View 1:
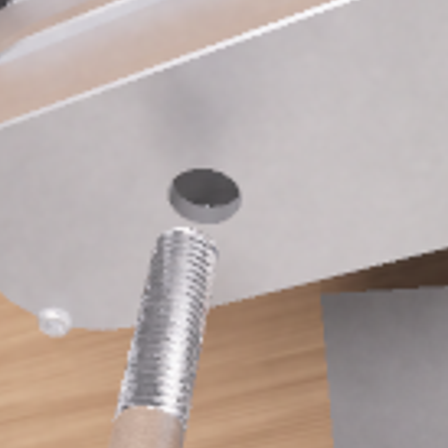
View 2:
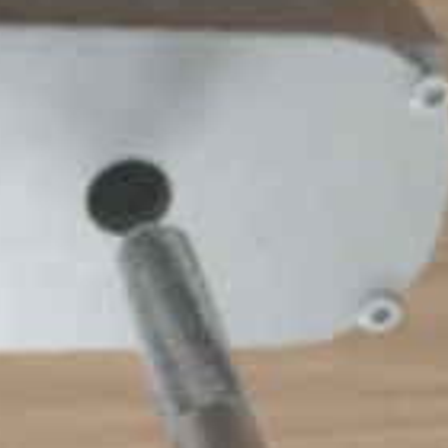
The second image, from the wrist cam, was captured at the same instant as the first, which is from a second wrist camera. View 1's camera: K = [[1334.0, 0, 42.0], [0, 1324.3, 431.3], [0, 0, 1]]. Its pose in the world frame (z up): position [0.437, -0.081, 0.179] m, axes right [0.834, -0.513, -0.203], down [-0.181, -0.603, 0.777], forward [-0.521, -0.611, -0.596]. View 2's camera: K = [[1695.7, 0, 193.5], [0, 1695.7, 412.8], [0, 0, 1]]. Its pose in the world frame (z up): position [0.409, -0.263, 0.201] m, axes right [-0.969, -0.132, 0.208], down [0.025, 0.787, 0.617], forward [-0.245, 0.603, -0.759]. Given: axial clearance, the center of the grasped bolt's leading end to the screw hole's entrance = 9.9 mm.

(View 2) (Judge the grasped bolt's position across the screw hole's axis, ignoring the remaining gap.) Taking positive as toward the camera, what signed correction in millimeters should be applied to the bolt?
+1 mm

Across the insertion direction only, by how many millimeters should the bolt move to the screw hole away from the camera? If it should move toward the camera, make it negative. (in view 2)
-1 mm

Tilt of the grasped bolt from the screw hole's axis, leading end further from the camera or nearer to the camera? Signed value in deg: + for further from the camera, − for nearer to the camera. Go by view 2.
0

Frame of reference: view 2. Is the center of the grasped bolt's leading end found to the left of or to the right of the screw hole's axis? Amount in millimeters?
right, 1 mm
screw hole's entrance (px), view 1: (204, 196)
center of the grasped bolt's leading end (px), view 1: (186, 250)
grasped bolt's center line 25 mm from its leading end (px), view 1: (153, 407)
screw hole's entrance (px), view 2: (128, 198)
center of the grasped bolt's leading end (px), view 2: (154, 254)
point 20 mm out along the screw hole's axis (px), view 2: (167, 309)
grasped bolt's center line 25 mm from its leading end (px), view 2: (207, 413)
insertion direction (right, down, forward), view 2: [-0.21, -0.62, 0.76]
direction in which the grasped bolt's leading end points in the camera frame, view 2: [-0.20, -0.62, 0.75]
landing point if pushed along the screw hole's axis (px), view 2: (135, 202)
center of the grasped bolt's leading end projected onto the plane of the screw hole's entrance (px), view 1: (197, 195)
